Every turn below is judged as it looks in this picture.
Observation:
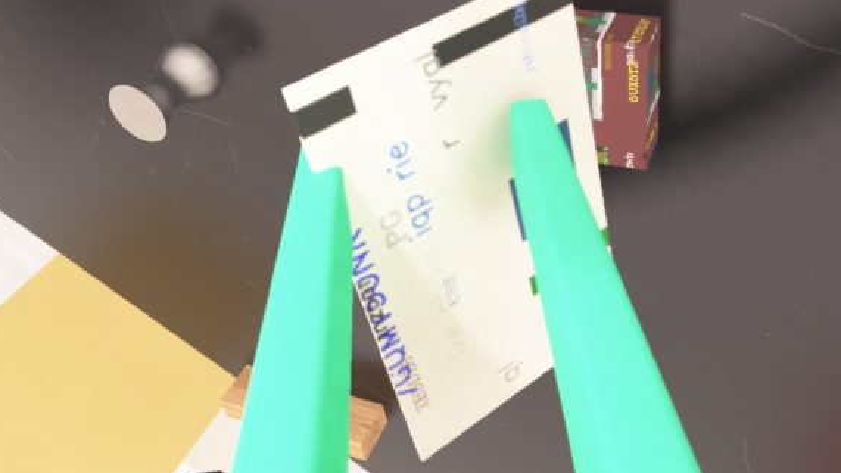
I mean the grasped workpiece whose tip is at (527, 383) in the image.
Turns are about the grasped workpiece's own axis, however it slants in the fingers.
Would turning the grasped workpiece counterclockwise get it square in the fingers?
No
